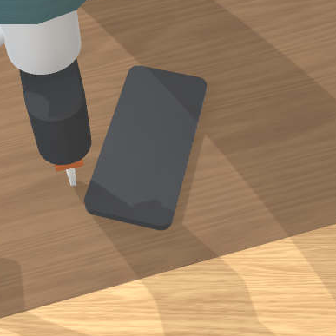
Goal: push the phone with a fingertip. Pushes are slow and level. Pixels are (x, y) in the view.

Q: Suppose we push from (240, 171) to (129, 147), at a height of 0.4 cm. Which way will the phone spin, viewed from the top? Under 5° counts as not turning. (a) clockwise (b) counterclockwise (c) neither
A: a
